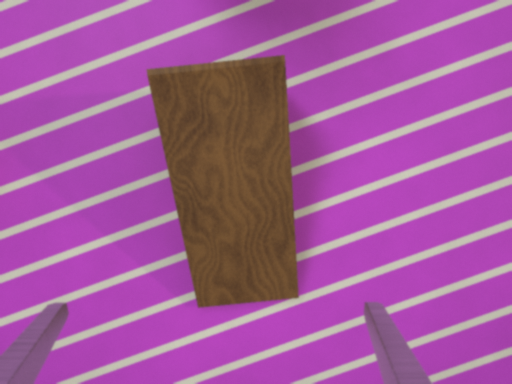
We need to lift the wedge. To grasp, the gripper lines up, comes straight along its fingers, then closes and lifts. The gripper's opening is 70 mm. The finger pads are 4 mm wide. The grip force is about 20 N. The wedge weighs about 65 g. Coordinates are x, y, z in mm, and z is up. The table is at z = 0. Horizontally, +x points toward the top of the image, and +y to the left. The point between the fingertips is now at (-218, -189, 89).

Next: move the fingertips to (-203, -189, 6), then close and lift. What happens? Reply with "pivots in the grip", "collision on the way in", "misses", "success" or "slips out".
success
